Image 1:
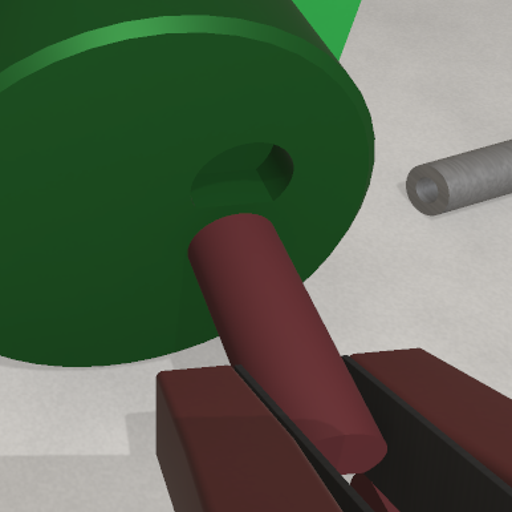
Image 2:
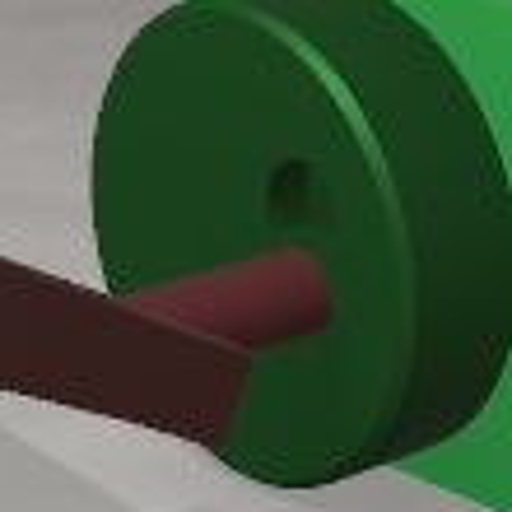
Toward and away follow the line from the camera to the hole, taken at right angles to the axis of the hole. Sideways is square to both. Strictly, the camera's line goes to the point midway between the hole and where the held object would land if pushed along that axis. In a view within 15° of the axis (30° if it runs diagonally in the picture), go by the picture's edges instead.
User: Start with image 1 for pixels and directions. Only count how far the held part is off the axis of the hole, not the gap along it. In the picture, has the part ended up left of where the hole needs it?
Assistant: Yes

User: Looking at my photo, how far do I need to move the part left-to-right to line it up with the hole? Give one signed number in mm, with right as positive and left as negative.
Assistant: +4.8 mm

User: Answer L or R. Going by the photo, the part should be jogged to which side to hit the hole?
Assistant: R

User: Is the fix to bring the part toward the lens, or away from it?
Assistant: Toward the lens, 10.0 mm.
